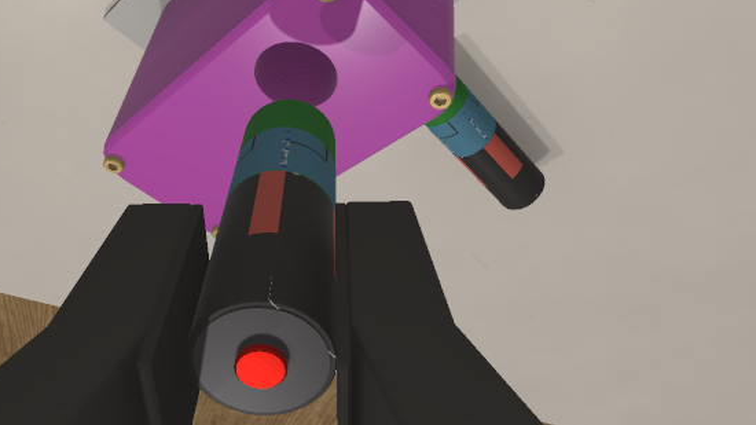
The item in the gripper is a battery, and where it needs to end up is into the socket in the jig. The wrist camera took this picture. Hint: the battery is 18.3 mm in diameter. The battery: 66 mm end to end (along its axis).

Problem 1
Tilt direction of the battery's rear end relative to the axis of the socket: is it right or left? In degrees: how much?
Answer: 1° right

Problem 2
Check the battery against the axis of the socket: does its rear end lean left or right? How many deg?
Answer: 1° right

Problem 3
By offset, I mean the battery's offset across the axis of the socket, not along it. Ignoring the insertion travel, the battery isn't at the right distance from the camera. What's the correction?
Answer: Move it farther from the camera.

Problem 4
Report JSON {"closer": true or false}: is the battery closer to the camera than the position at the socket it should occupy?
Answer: {"closer": true}

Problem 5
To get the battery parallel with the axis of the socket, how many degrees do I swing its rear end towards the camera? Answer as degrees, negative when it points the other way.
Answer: -21

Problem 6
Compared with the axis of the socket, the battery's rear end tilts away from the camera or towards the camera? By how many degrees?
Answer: 21° towards

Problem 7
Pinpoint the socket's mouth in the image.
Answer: (295,76)

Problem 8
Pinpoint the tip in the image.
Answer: (289,141)

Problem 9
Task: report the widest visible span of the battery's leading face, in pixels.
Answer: 91

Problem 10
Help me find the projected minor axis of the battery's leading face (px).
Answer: 83

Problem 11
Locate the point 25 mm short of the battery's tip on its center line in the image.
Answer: (282,202)

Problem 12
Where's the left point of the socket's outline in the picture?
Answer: (254,67)

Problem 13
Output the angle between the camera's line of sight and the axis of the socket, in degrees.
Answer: 40

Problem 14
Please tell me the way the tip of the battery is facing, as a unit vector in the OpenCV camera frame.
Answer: [0.00, -0.50, 0.87]

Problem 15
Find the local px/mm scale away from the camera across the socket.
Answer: 3.5

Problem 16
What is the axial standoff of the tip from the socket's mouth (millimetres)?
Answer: 22.9

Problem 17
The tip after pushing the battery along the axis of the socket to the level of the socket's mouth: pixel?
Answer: (303,69)

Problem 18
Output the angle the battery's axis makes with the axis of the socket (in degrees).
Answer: 21
